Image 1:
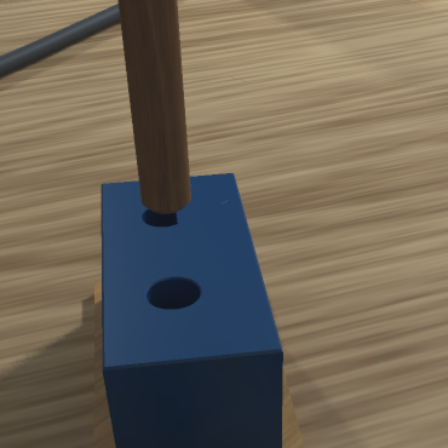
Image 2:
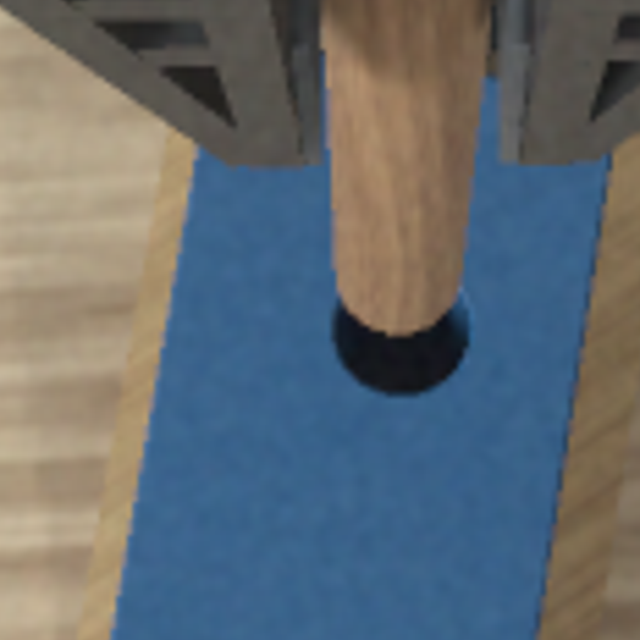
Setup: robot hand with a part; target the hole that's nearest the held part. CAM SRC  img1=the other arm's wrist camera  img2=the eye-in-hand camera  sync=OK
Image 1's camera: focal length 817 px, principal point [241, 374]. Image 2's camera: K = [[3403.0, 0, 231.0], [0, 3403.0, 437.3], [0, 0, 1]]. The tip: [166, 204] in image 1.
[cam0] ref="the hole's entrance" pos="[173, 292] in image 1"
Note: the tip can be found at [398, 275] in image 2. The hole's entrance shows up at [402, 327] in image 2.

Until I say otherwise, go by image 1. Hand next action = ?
It's lined up and straight, so slide it straight in.
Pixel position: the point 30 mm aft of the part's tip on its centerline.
[148, 9]
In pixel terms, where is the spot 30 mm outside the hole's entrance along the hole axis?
[158, 128]
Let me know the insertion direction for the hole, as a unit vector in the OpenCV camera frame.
[0.02, 0.76, 0.65]
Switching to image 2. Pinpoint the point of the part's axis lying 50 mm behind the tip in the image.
[406, 40]
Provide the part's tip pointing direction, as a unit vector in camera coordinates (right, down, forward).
[0.04, 0.18, 0.98]
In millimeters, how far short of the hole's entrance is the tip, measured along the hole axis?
16.9 mm
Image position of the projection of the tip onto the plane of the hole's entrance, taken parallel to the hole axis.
[397, 331]
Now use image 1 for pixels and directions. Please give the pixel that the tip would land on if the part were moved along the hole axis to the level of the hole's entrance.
[174, 291]
